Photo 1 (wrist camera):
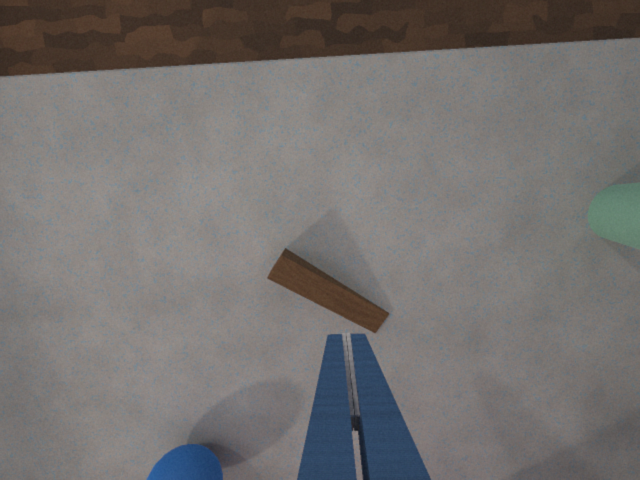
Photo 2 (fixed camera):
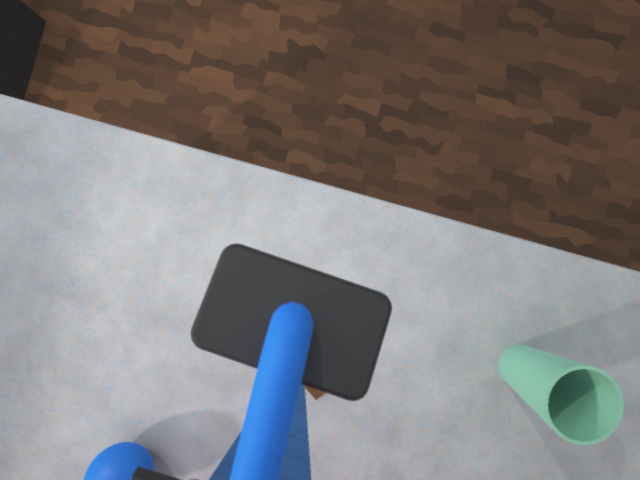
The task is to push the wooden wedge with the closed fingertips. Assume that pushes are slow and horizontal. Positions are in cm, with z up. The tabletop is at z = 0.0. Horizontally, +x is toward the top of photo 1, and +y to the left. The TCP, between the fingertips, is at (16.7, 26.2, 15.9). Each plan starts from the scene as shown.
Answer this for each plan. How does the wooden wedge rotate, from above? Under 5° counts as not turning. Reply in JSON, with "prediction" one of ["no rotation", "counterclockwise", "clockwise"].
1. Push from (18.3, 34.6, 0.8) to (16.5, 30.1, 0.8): {"prediction": "no rotation"}
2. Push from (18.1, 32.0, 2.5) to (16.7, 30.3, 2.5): {"prediction": "no rotation"}
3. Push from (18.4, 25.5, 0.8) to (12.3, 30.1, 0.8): {"prediction": "counterclockwise"}
